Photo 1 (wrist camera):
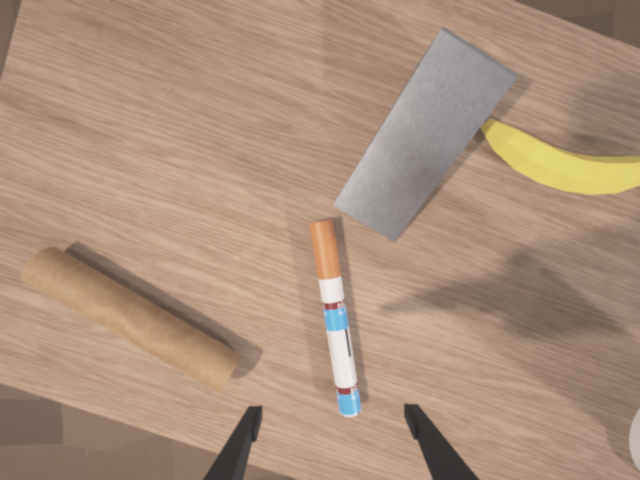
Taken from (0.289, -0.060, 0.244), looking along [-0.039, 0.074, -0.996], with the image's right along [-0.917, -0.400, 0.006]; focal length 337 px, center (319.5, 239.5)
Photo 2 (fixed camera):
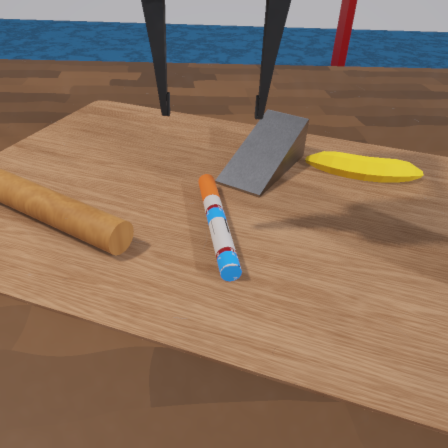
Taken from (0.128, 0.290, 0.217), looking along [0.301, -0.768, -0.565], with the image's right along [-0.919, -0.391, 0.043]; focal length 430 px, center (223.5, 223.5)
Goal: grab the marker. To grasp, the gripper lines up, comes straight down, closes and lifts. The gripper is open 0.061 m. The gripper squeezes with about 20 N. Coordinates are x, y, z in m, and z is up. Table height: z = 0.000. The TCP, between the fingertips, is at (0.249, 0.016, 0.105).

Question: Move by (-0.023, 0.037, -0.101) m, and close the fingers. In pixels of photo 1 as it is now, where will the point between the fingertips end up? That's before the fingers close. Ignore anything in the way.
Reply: (335, 384)

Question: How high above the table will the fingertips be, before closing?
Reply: 0.004 m

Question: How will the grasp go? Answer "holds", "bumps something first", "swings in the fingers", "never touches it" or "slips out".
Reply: holds

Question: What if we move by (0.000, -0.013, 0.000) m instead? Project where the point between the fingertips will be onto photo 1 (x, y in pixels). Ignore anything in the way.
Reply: (345, 382)

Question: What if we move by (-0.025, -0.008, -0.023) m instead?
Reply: (383, 387)

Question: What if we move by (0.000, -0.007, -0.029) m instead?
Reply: (336, 364)

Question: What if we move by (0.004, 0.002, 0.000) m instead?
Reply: (321, 410)

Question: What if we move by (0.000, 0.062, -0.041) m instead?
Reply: (286, 463)

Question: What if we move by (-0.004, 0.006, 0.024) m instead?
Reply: (341, 468)

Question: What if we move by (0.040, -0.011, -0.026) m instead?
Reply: (266, 330)

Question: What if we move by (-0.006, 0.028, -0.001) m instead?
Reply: (320, 468)
